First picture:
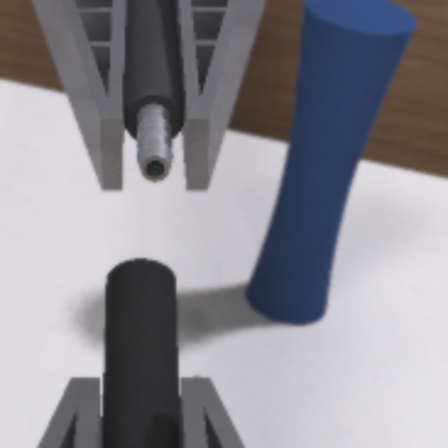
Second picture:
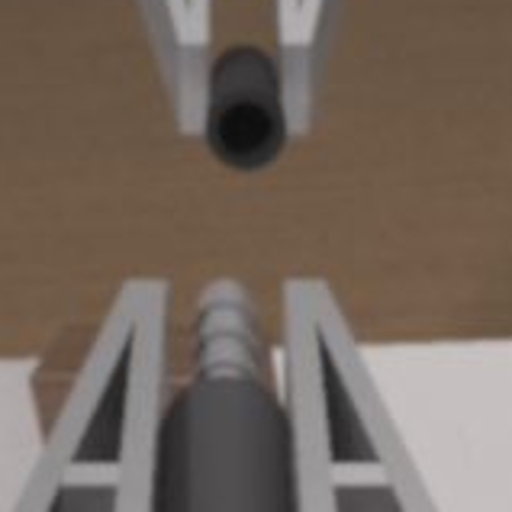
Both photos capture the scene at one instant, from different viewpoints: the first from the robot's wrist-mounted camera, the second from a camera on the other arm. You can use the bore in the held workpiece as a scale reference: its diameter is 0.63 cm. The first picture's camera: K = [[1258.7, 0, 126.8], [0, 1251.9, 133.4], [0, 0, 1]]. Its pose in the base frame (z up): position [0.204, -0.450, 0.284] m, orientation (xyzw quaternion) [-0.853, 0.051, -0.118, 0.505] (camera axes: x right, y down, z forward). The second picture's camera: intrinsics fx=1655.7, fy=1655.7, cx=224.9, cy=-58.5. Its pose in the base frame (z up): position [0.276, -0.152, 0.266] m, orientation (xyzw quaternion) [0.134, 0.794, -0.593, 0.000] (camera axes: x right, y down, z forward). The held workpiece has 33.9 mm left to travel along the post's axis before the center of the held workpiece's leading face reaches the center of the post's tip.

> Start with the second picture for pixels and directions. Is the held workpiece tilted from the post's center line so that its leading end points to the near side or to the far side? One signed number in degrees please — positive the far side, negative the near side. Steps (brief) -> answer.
Leading end at (245, 129)
30 mm back along its center line: (244, 94)
If it were straight, that would be at (243, 25)
The difference has a component of 64.9 px to the far side
At about 7.12 px/mm, that's 64.9 / 7.12 = 9.1 mm
Its back end leans asin(9.1 / 30) = 18° that way, so its leading end points to the near side
Answer: -18
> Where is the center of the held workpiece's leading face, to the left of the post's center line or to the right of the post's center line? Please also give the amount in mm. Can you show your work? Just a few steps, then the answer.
Leading end at (245, 129), post at (225, 302)
Gap along the axis ≈ 33.9 mm
Pushed straight on, it lands at (250, 294)
Its miss has a component of 24.9 px right
Scale that way ≈ 10.87 px/mm
Offset = 24.9 / 10.87 = 2.3 mm
Answer: Right, 2.3 mm
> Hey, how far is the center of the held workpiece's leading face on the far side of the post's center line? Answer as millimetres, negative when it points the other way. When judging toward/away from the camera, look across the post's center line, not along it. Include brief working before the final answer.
The second picture: leading end at (245, 129), post at (225, 302)
The first picture: leading end at (141, 279), post at (155, 169)
Let g be the gap along the axis, d the offset away from the second picture's camera, and s the offset to the right in the second picture
s ≈ 2.3 mm
In the second picture it looks 18.7 mm out along the axis: 0.53 g - 0.85 d + 0.01 s = 18.7
In the first picture it looks 14.6 mm out along the axis: 0.45 g + 0.89 d - 0.03 s = 14.6
Solving: g = 34.1 mm, d = -0.7 mm
Answer: -0.7
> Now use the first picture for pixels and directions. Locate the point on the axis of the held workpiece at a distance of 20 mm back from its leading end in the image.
(141, 407)
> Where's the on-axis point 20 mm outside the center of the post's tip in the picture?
(157, 232)
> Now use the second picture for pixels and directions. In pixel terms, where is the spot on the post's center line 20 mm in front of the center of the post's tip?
(225, 197)
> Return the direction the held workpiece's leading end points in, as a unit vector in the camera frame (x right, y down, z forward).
[0.00, 0.04, -1.00]
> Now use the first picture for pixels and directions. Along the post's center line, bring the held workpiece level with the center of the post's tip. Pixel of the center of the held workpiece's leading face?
(140, 164)
